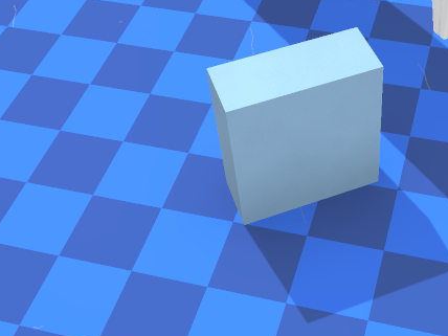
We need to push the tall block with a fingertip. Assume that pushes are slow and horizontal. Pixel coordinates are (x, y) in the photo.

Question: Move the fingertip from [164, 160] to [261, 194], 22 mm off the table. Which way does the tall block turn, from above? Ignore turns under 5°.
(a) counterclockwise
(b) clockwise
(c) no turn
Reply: a
